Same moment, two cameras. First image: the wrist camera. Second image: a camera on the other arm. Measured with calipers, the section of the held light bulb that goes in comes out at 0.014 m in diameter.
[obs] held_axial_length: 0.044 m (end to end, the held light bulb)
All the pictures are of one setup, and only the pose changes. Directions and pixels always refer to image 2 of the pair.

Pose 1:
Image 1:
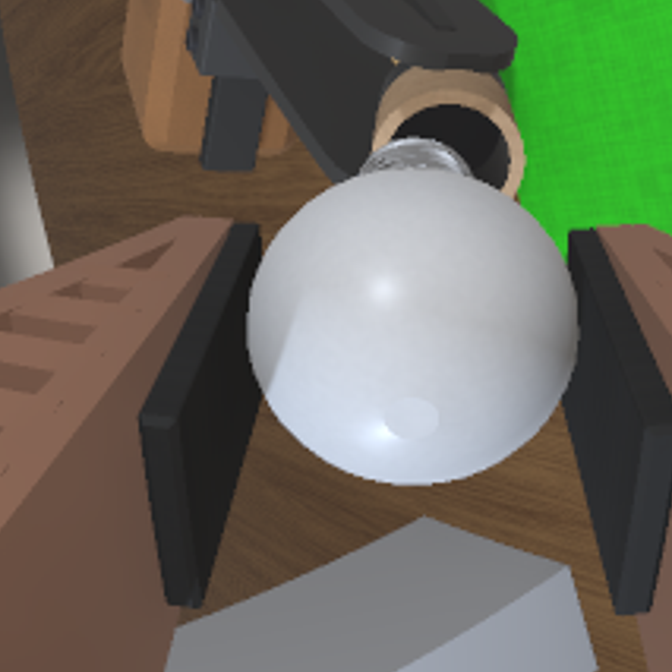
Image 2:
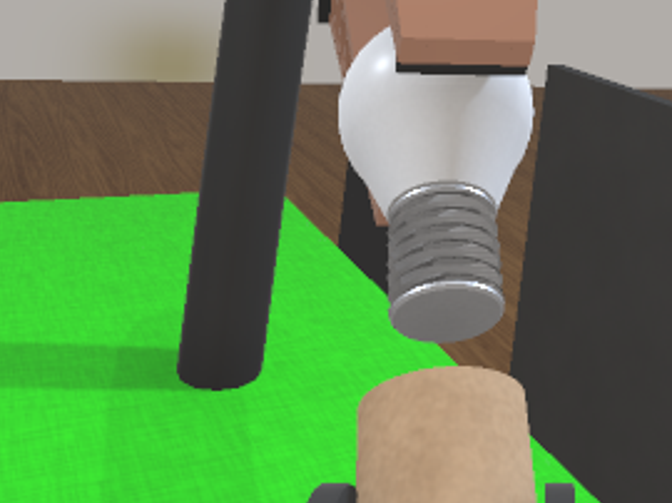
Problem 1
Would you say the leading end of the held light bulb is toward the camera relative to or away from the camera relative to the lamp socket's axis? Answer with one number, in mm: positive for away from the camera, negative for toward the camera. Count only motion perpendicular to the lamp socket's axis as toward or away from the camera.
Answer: -4
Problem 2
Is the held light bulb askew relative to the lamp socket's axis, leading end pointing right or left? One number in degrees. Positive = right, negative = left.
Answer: 0

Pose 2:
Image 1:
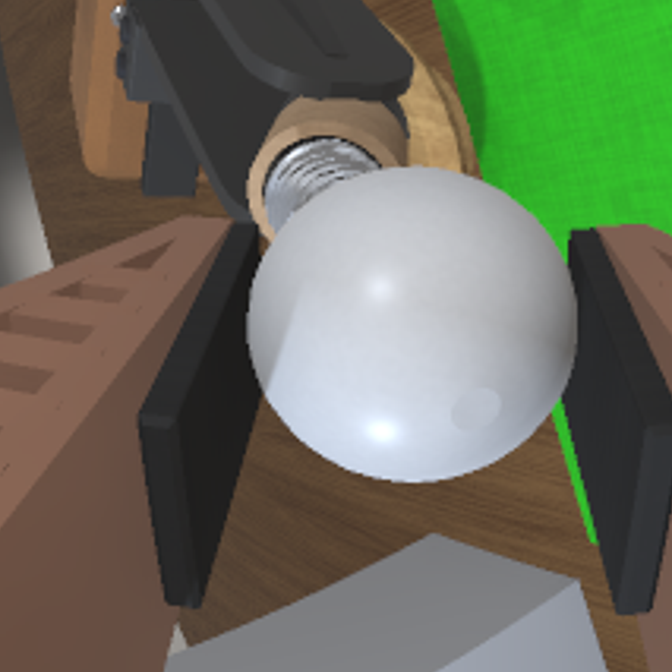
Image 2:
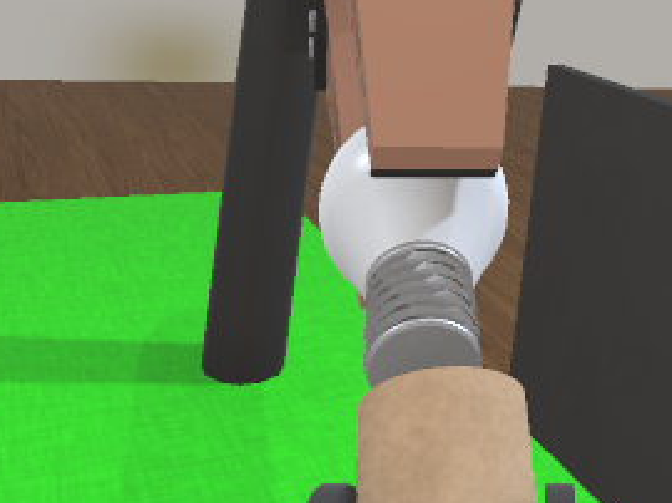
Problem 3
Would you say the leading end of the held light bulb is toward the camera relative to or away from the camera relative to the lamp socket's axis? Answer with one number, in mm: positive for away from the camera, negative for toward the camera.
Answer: 0
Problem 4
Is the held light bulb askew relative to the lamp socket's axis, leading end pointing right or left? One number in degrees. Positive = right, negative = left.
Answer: 1

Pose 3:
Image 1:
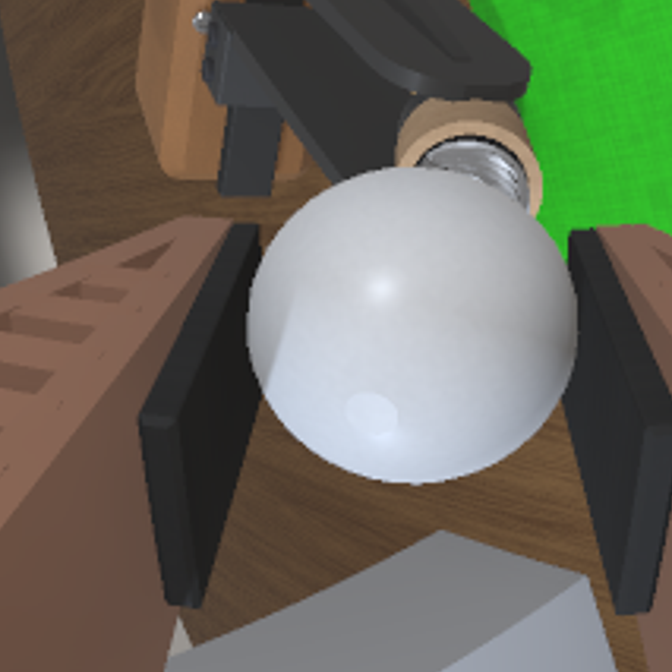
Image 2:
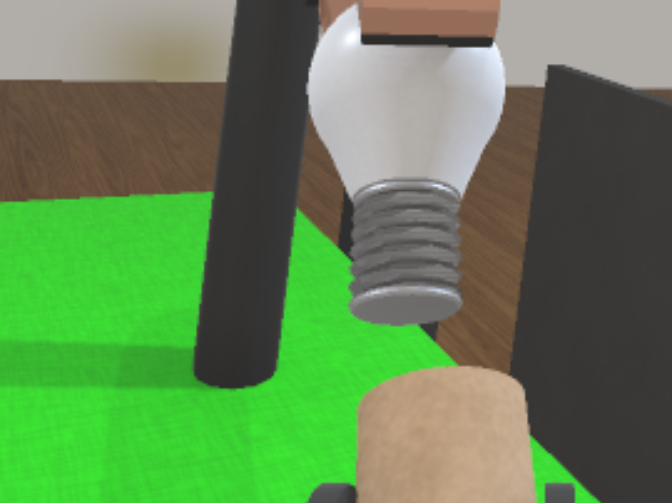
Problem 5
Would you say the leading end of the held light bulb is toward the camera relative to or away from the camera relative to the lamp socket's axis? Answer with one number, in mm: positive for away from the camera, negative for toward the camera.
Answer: -1
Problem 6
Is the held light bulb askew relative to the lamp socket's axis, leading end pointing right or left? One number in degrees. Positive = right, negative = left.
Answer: -2

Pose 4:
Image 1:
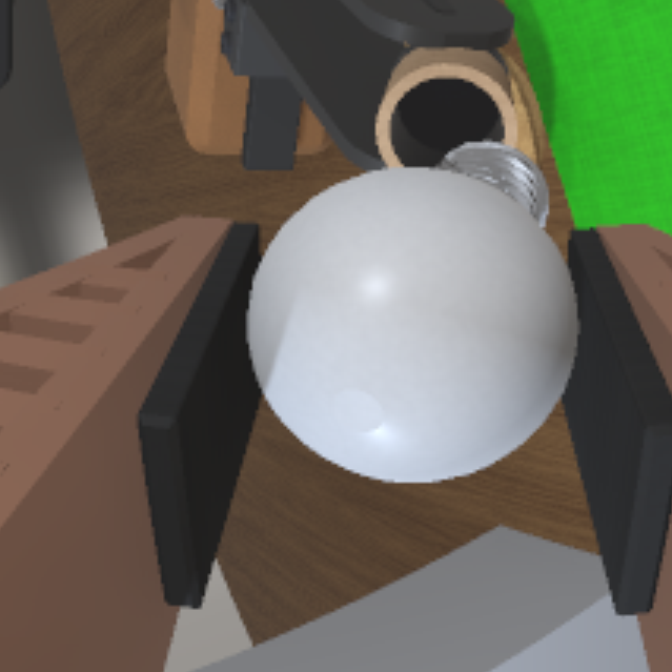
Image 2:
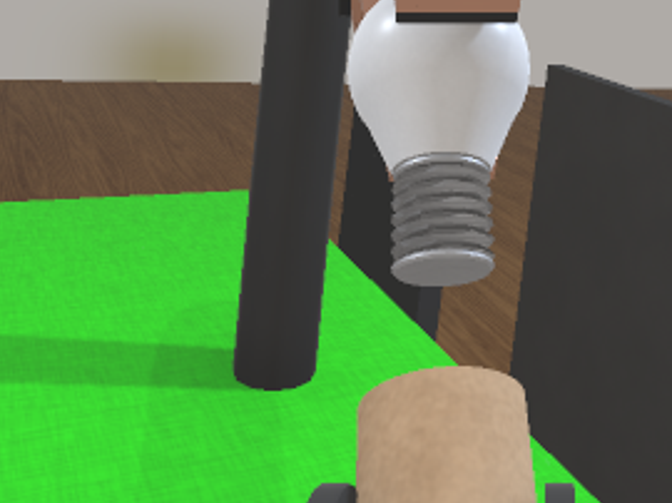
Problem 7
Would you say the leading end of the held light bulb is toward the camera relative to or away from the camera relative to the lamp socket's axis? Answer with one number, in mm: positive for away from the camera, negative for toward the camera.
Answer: 6
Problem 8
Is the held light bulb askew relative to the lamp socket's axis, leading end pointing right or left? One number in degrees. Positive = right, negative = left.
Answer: -2

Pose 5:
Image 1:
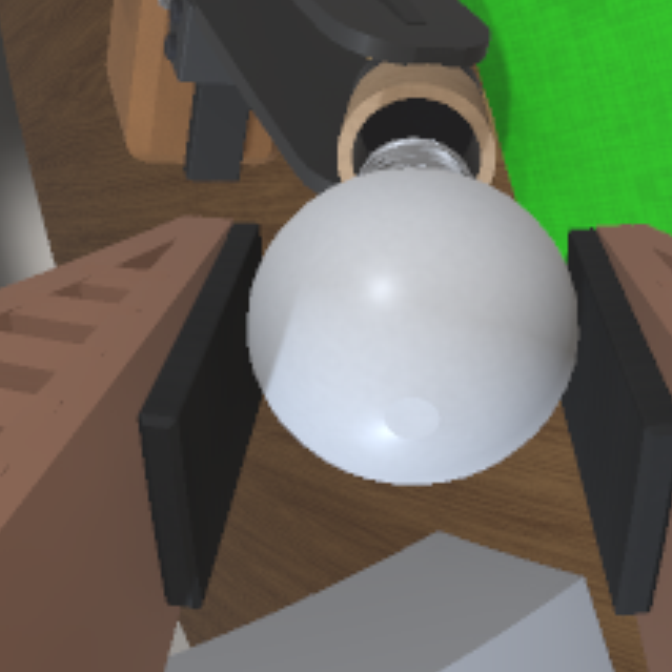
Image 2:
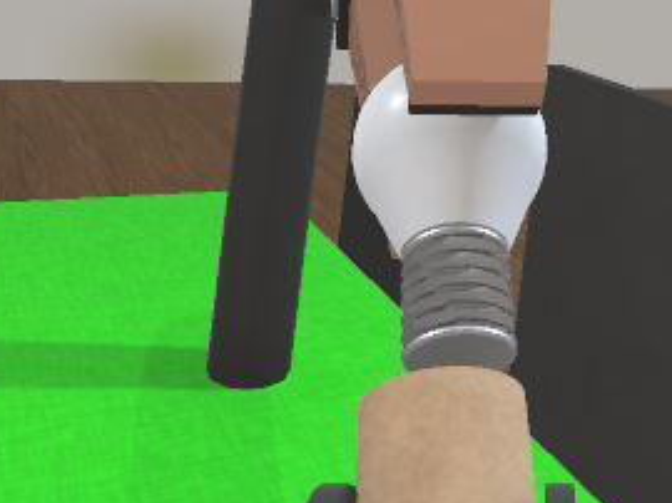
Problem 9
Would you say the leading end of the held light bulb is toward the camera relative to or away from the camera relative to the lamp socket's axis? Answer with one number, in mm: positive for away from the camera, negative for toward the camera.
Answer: 0
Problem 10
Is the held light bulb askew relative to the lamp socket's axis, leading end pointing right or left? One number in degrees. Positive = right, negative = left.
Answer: -1

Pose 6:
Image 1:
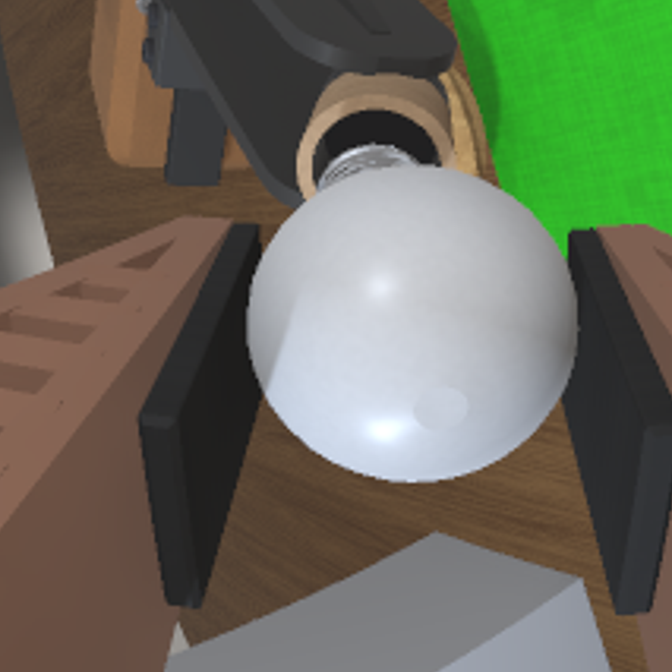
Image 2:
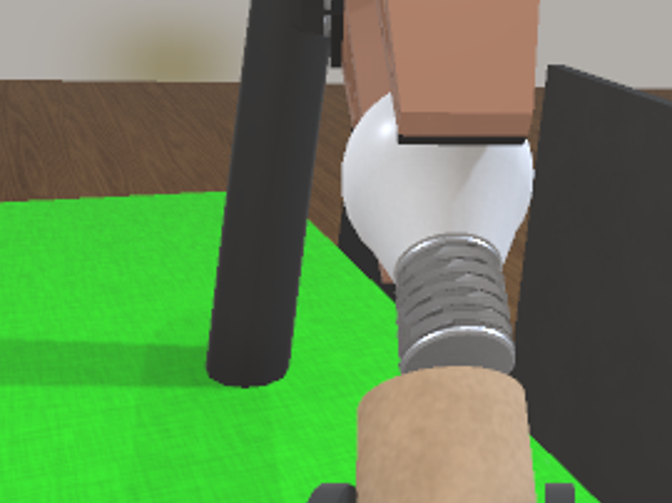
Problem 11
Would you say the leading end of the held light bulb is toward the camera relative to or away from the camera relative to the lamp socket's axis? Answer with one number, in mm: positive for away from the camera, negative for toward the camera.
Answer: 0
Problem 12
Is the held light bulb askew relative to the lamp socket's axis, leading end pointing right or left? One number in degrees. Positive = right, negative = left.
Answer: 2
